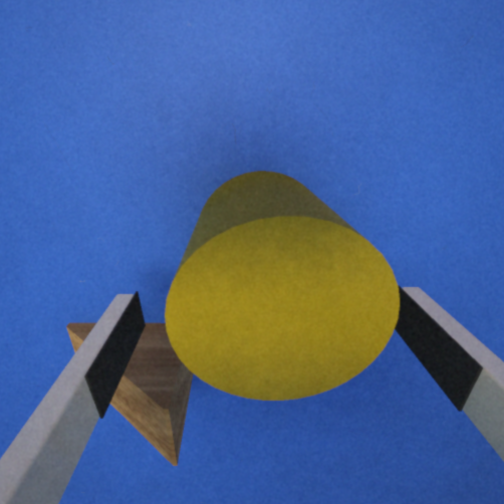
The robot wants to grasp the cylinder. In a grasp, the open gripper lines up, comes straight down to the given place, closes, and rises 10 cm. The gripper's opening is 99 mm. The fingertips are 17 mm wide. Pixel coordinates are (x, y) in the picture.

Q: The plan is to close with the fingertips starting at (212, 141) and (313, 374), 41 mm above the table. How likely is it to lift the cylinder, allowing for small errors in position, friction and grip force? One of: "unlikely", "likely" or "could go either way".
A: likely
